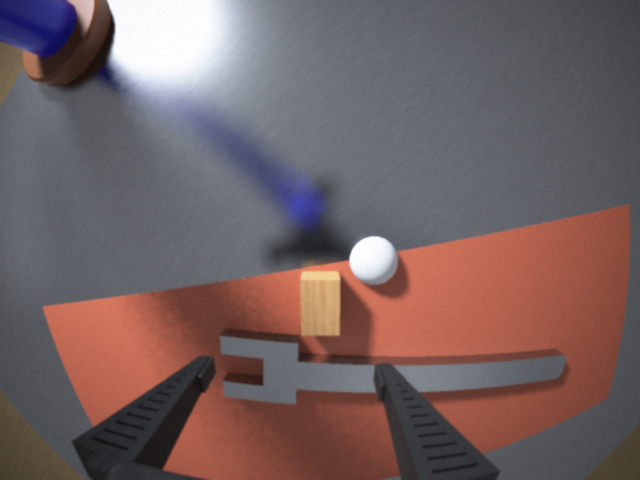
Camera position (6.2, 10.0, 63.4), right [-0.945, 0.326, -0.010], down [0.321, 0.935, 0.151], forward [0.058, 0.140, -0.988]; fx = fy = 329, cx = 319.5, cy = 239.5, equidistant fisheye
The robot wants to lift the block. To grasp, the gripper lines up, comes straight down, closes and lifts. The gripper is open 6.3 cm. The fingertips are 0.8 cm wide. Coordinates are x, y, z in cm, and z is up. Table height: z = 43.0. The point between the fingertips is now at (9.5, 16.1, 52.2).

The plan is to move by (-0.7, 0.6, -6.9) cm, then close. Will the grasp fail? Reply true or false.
true
